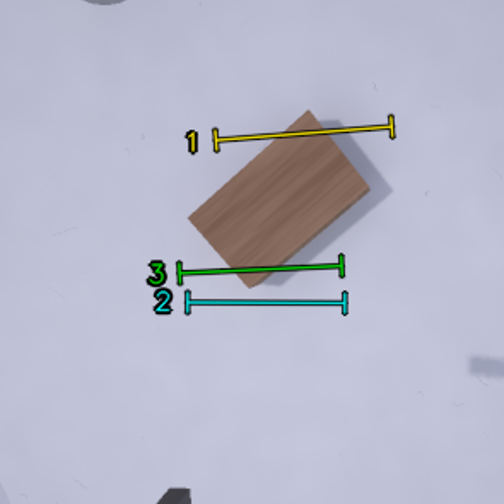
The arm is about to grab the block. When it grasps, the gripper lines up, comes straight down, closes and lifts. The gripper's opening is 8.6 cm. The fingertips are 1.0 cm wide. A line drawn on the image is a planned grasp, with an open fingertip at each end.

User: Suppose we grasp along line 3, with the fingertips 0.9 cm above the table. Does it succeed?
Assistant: No.
